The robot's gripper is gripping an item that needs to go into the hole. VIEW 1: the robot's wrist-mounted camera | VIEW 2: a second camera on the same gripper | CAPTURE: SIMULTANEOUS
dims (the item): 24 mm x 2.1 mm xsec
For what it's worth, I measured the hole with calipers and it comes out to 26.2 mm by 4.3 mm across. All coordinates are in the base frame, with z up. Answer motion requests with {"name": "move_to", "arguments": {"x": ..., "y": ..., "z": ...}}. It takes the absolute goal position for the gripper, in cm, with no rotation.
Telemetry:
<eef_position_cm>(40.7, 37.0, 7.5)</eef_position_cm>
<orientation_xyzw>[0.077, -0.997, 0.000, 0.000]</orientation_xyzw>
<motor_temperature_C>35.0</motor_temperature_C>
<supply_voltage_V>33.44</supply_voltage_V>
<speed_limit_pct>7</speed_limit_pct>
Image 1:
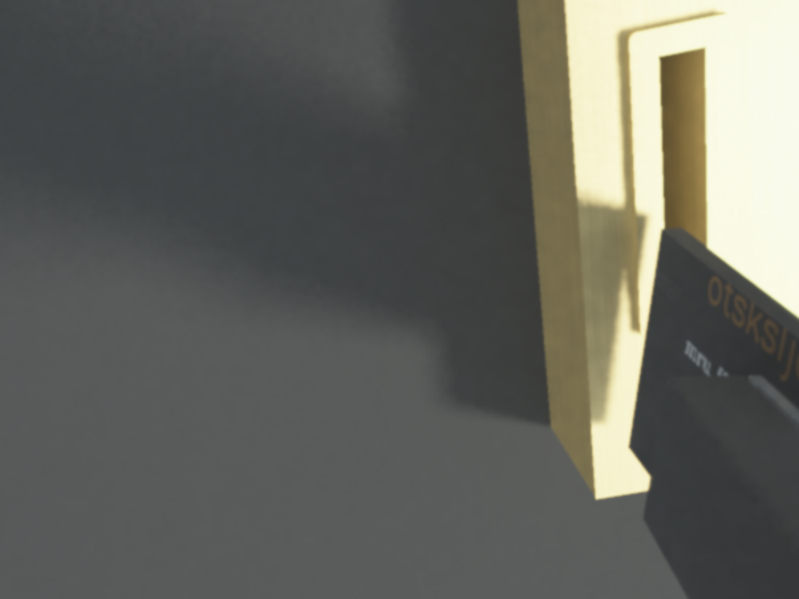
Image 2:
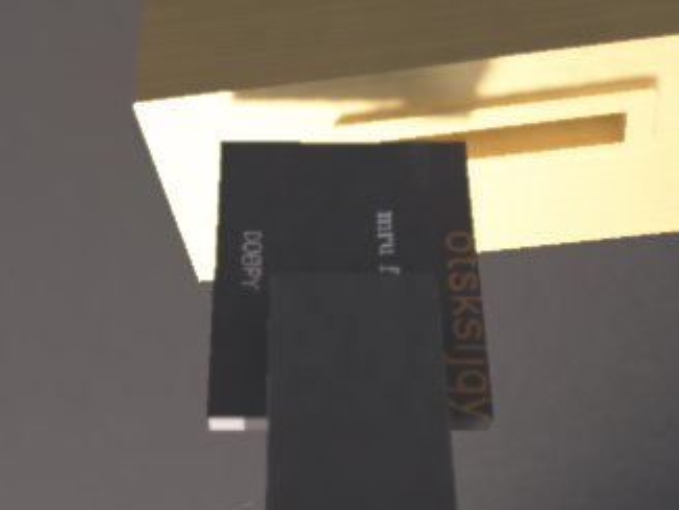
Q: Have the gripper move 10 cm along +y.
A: {"name": "move_to", "arguments": {"x": 40.7, "y": 47.0, "z": 7.5}}
